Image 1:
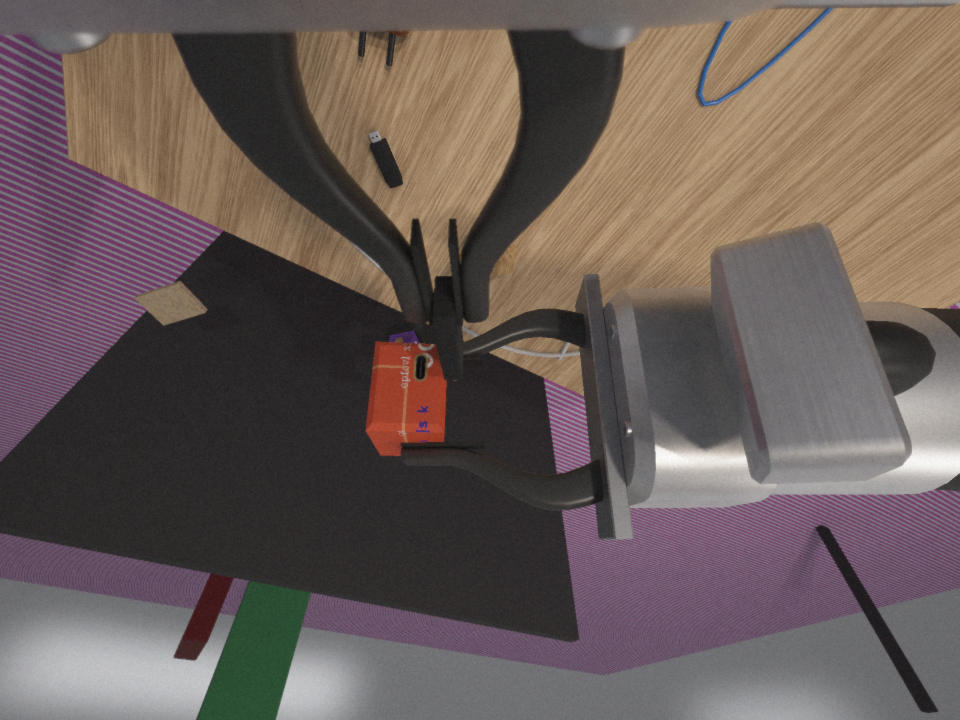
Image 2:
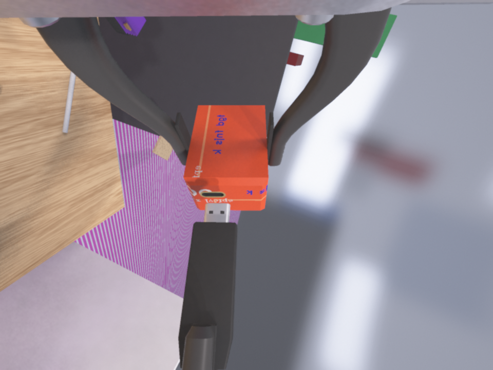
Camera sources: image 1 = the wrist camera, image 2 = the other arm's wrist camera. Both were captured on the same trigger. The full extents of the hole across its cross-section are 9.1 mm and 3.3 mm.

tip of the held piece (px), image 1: [455, 369]
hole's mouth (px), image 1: [420, 367]
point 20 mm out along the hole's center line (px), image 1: [418, 342]
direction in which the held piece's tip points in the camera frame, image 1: [0.01, 0.41, 0.91]
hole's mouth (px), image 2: [212, 194]
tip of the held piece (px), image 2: [218, 204]
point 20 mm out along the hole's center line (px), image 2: [207, 242]
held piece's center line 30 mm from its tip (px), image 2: [209, 306]
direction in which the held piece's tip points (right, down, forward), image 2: [0.02, -0.90, 0.45]
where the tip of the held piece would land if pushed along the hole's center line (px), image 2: [220, 178]
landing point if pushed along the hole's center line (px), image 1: [454, 380]
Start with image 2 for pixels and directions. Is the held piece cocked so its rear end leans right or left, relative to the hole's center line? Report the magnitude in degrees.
right, 1°
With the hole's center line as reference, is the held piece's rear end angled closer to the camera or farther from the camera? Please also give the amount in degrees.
farther, 6°
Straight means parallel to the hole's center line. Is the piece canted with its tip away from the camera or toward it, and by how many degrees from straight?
Tip toward the camera, 6°
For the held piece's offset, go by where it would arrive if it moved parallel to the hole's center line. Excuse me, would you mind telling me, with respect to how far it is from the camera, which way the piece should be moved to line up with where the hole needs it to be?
Farther from the camera
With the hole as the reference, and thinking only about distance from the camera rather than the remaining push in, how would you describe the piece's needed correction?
Further from the camera
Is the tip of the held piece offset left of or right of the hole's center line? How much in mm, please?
right, 2.2 mm
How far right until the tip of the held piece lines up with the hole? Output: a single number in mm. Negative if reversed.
-2.2
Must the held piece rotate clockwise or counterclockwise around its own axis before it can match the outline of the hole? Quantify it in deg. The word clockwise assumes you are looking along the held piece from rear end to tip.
0°
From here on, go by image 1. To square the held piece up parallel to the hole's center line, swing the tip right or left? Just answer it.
left
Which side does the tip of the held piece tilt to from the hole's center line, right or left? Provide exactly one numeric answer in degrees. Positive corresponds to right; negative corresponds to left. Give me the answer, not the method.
6
